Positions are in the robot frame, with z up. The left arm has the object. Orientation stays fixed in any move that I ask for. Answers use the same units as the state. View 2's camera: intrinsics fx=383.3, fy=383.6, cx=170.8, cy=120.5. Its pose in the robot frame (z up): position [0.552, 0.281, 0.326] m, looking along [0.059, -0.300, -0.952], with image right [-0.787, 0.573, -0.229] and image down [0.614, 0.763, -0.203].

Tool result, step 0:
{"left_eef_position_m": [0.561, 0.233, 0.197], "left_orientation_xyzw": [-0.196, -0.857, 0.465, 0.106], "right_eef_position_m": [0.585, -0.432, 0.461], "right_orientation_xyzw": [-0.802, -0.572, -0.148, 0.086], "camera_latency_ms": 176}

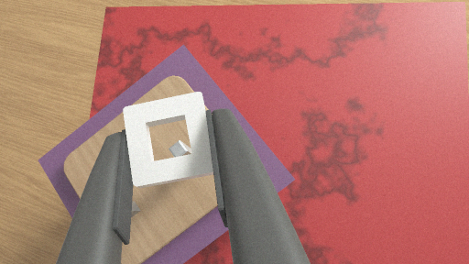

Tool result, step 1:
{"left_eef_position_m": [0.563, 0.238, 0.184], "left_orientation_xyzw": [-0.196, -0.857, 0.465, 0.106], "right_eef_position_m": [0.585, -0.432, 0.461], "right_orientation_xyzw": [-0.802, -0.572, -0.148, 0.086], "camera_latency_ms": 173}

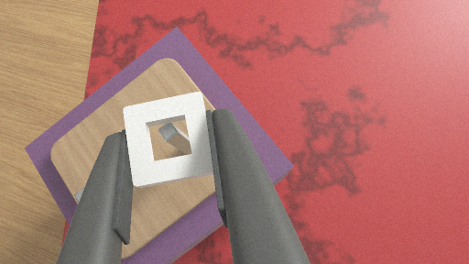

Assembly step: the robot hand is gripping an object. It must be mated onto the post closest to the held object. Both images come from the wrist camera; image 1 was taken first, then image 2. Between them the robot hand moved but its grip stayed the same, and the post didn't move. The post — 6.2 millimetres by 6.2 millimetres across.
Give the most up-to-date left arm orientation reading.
[-0.196, -0.857, 0.465, 0.106]
